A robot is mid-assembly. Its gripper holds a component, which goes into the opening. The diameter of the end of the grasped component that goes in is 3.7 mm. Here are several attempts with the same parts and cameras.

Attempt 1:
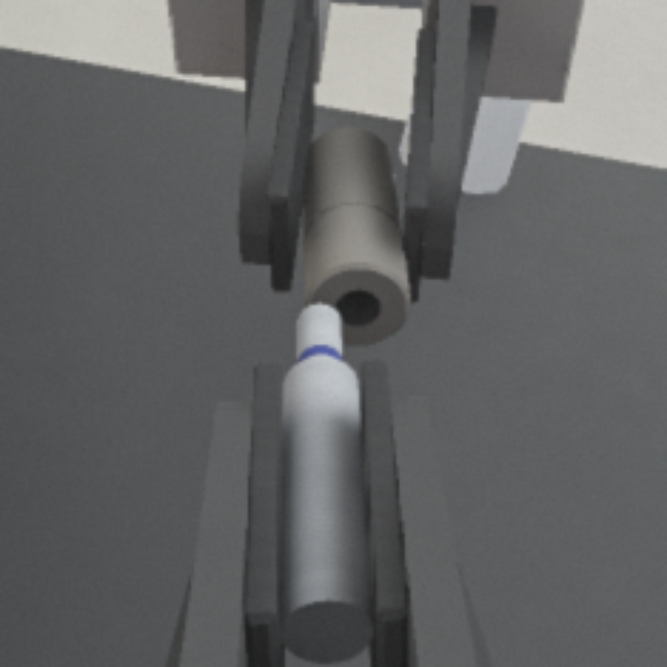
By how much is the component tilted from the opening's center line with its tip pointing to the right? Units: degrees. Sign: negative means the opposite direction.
0

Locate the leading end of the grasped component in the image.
(319, 320)

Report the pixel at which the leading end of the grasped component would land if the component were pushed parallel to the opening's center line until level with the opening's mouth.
(319, 309)

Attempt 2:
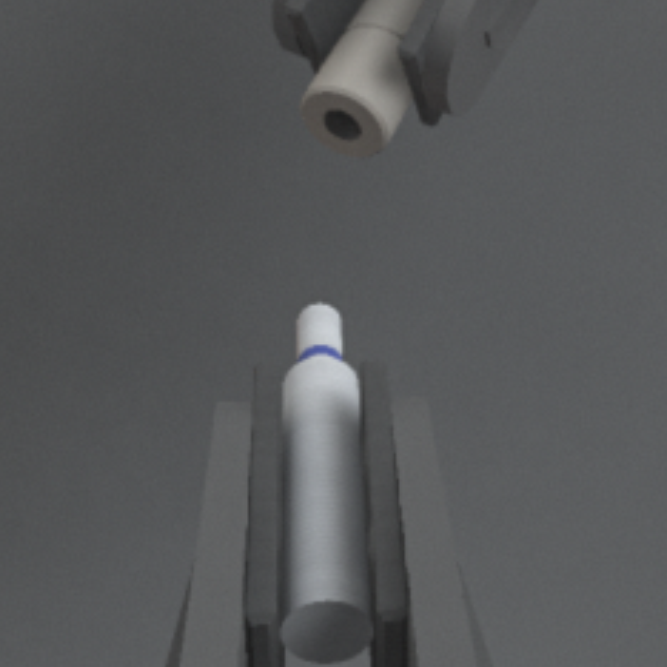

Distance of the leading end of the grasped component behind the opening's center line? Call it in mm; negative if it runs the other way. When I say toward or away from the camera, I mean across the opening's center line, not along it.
2

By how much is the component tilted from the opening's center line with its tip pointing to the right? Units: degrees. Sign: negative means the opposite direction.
-18

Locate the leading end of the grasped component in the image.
(319, 320)

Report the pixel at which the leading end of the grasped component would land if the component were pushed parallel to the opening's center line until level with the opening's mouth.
(400, 170)

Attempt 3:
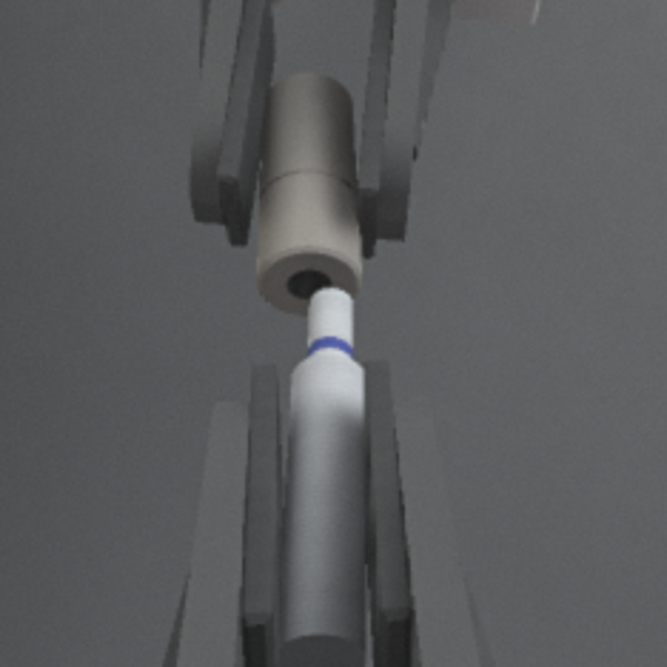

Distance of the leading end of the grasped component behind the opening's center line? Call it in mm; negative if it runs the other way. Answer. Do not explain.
-1

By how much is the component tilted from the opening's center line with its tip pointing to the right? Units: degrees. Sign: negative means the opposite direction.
2

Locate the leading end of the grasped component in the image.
(331, 302)

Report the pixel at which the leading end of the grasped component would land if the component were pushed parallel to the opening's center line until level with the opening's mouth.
(330, 278)

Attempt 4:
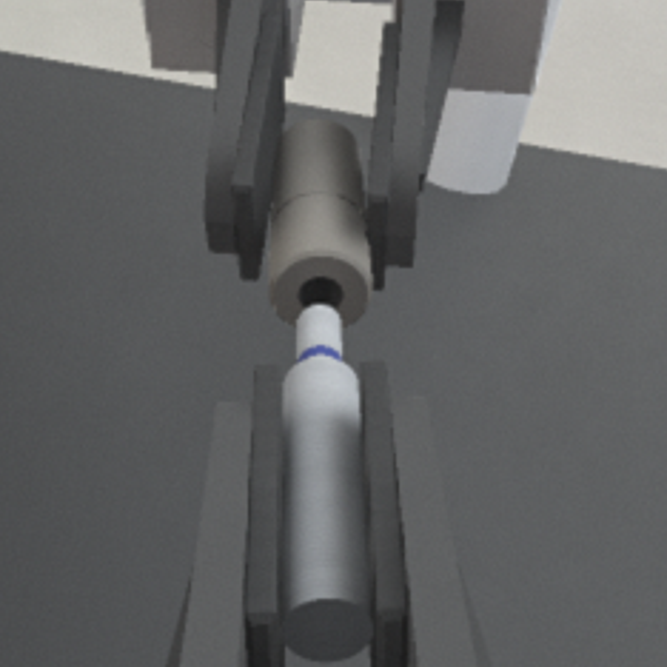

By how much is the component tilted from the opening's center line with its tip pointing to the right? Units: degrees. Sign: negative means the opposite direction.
0

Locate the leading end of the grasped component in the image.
(319, 321)

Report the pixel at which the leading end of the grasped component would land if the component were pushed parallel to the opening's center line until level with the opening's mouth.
(318, 294)

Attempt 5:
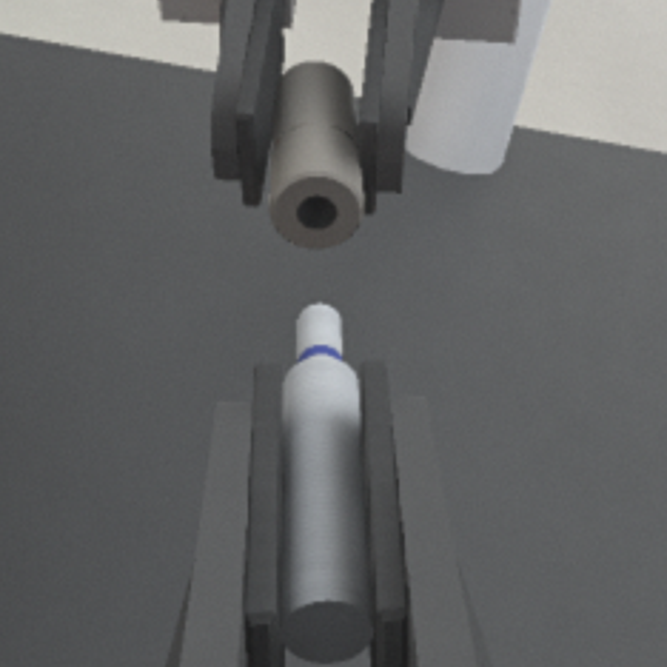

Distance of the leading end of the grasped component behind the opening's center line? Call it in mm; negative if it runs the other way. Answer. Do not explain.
0

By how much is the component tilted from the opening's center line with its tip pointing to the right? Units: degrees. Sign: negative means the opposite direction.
0

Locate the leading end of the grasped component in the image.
(319, 320)

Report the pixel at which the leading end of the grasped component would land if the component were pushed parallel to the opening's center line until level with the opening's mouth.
(316, 212)

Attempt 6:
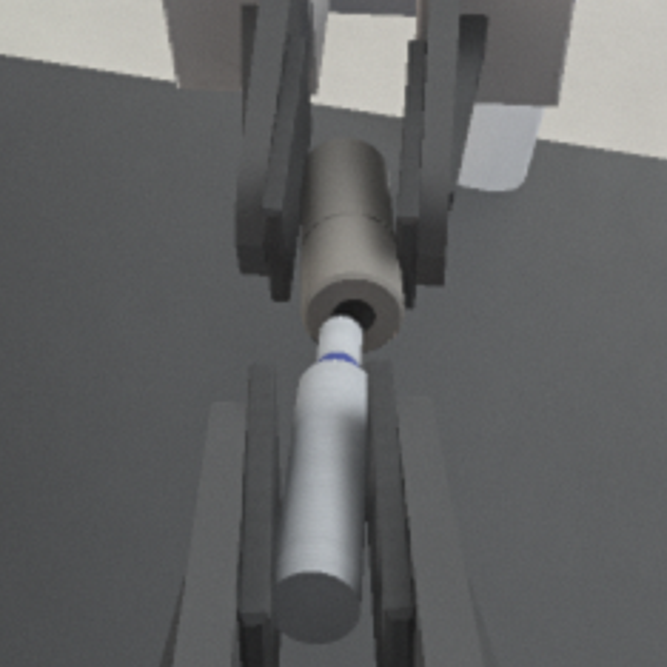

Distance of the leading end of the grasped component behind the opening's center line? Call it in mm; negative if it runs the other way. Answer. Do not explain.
-1

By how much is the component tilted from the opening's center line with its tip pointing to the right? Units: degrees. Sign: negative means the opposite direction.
5

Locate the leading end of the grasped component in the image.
(341, 334)

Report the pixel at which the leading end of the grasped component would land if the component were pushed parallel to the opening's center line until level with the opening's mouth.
(340, 311)
